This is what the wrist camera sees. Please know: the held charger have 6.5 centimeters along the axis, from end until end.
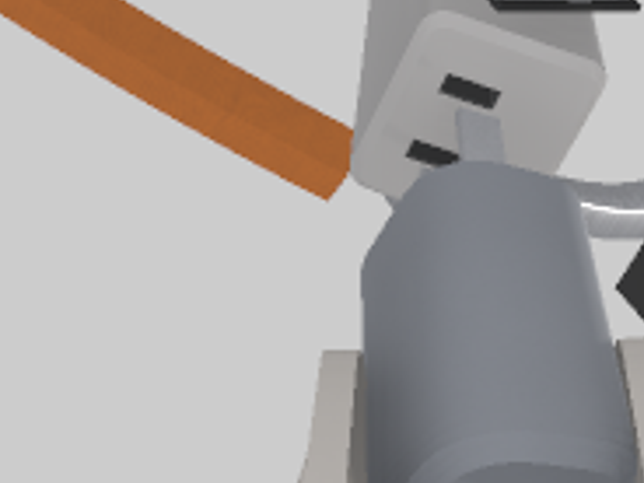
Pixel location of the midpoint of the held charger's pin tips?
(458, 144)

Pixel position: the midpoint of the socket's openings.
(452, 124)

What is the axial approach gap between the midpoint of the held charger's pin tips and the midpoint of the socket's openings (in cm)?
0.2

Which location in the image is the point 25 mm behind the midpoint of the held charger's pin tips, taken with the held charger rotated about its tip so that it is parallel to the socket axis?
(459, 251)

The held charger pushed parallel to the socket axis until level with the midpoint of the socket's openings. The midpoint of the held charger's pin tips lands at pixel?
(458, 135)

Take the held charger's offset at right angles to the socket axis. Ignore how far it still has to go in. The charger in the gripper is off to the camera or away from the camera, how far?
Away from the camera, 2 mm.

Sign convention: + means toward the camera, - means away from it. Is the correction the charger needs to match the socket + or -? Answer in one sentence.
The correction is +.

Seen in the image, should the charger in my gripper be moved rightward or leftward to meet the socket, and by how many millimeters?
Leftward, 1 mm

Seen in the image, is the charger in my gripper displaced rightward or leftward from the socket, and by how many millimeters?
Rightward, 1 mm

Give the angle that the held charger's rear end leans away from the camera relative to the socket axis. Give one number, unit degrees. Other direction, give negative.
+8

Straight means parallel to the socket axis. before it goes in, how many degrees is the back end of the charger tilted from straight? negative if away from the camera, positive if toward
-8°

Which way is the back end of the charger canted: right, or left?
It's canted right.

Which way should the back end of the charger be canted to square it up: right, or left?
It should be canted left.

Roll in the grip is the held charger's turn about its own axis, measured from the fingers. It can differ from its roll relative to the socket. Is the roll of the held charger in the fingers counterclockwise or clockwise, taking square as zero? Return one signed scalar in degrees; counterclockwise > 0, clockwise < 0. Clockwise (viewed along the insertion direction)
-27

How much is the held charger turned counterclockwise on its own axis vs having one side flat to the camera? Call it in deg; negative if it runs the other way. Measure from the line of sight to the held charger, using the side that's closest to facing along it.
-29
